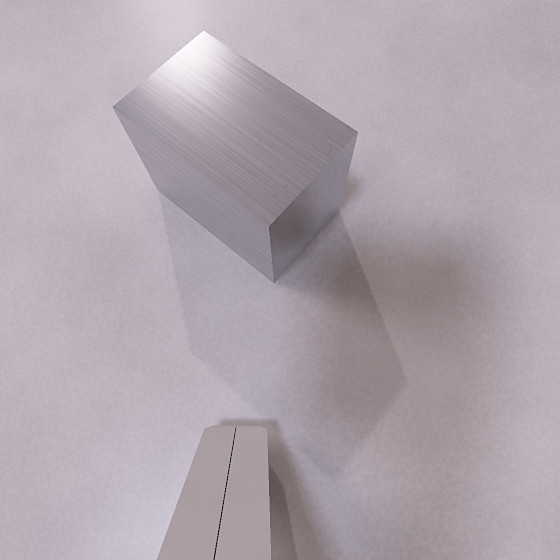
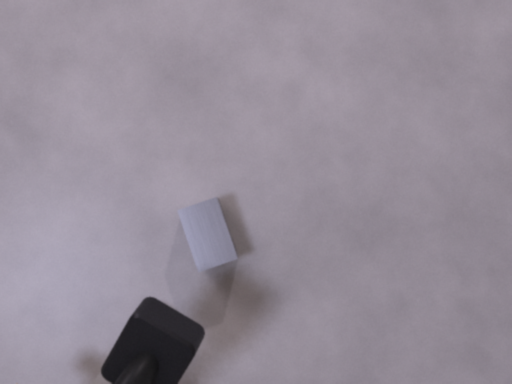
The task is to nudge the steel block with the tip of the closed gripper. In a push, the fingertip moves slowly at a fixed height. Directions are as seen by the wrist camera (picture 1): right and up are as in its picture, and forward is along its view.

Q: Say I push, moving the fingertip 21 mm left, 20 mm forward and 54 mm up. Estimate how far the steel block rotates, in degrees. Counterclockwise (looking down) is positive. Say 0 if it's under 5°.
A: -12
